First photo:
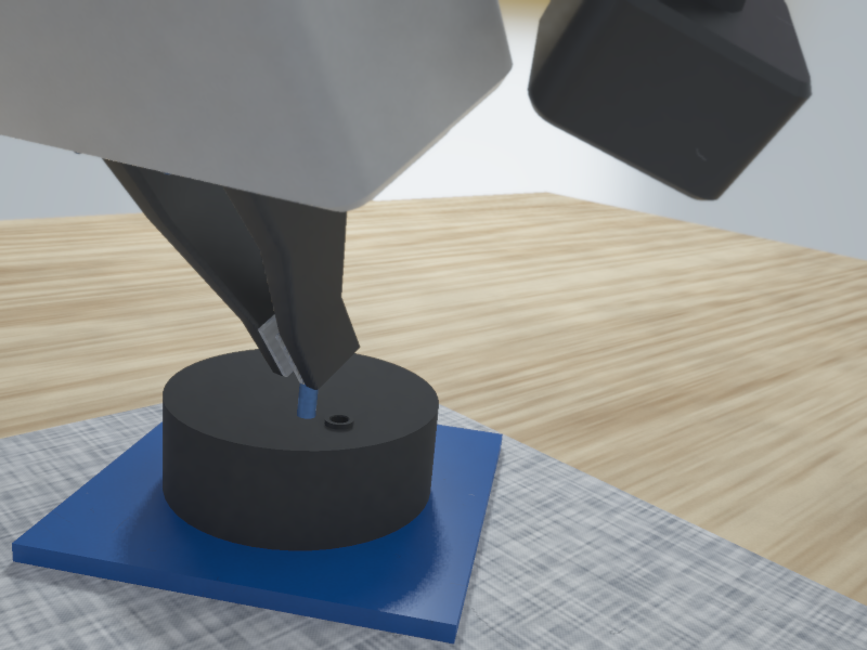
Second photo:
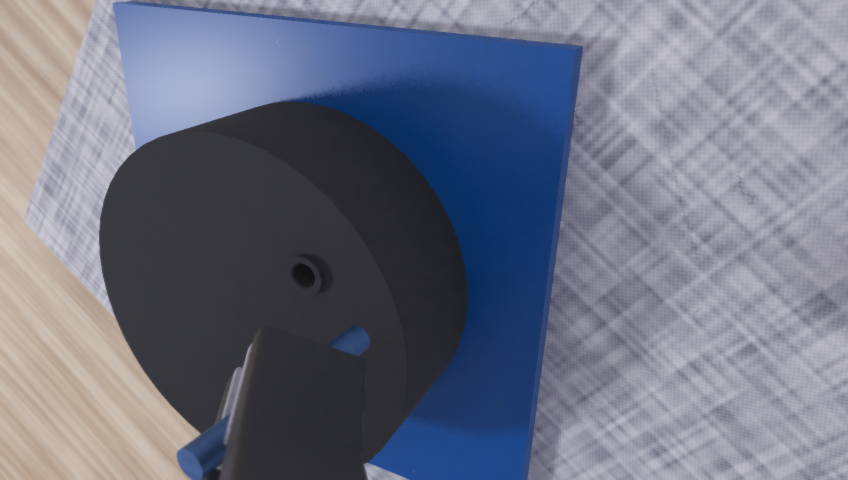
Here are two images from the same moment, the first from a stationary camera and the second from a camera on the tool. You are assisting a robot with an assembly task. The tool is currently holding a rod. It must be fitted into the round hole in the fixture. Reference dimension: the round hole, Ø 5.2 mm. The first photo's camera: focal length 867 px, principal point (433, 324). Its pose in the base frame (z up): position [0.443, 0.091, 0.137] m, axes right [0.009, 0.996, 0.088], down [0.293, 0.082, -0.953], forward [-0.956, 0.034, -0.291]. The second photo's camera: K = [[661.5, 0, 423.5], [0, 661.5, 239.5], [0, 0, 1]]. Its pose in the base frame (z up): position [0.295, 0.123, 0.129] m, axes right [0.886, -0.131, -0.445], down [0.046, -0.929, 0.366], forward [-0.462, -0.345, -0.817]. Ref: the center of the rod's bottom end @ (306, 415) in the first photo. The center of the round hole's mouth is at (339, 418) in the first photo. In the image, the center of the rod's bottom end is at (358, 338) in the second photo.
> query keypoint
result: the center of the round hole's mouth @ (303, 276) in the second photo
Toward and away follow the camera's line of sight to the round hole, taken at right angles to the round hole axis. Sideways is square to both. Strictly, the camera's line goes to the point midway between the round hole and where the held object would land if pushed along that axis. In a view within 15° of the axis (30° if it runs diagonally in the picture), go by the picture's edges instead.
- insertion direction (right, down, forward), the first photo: [-0.09, 0.95, 0.29]
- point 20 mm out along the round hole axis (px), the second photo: (233, 324)
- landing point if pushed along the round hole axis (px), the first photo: (304, 439)

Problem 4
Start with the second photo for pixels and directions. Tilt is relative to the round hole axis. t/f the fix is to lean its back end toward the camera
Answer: true
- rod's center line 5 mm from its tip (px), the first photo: (307, 397)
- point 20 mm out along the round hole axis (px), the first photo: (343, 352)

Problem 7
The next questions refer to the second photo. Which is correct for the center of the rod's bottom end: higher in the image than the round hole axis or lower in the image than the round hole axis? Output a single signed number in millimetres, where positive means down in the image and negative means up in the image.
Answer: 15.4

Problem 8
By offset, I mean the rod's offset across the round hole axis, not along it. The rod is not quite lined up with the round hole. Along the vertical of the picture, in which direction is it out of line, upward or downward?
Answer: Downward
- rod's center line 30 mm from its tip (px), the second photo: (234, 431)
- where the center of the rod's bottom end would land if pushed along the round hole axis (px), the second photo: (378, 319)

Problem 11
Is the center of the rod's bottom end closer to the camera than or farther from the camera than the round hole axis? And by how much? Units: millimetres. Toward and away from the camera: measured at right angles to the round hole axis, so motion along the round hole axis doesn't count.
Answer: closer, 8.3 mm

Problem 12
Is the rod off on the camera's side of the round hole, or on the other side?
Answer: the camera's side

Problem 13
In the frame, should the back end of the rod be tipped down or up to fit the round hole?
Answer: down

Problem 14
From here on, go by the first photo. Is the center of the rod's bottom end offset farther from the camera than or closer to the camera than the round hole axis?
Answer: closer

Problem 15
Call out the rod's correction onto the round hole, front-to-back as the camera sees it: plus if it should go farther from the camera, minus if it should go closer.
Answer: +15.0 mm
